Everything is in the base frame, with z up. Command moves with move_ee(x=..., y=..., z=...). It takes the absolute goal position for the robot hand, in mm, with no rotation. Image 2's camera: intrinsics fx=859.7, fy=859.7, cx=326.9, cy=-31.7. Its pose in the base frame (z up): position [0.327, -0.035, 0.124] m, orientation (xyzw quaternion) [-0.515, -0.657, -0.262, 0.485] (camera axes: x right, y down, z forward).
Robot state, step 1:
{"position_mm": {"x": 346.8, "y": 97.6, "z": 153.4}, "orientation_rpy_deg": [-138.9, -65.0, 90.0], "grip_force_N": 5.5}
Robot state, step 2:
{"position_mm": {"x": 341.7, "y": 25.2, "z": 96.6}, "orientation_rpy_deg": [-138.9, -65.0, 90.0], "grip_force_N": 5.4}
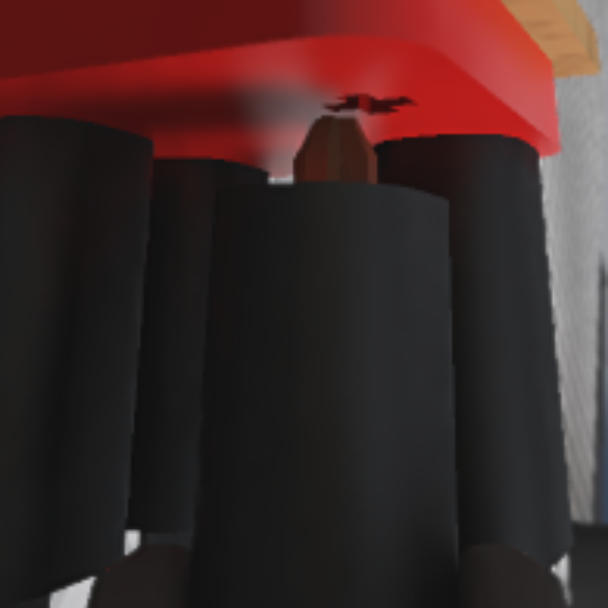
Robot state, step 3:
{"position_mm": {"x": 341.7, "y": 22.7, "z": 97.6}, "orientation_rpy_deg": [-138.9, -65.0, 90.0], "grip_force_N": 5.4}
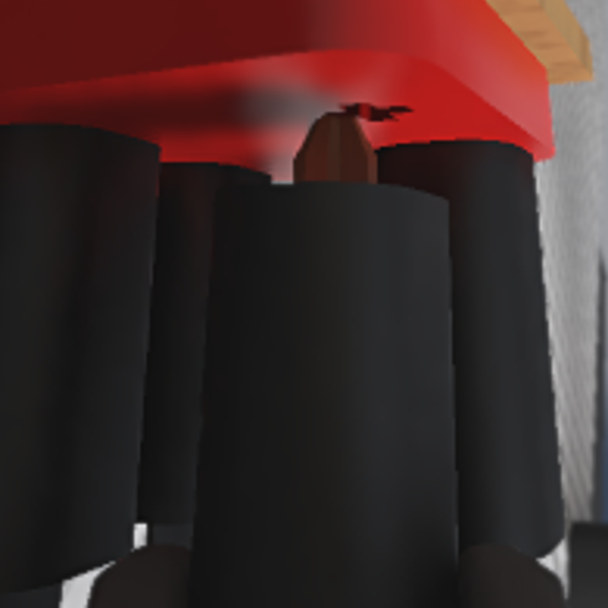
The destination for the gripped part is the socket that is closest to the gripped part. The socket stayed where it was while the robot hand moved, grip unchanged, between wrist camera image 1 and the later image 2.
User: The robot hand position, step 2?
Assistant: {"x": 341.7, "y": 25.2, "z": 96.6}
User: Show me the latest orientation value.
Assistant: [-138.9, -65.0, 90.0]
